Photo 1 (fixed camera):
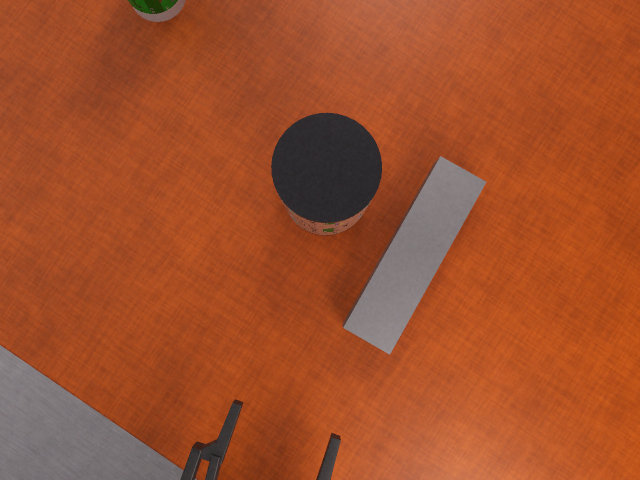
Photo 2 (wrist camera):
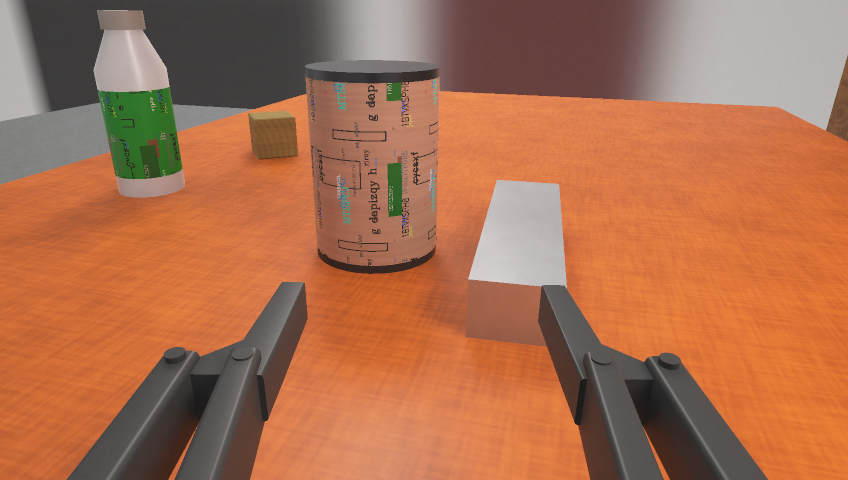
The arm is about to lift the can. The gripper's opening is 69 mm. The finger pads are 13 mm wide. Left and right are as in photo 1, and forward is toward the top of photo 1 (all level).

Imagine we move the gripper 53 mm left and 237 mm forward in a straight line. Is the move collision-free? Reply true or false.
false
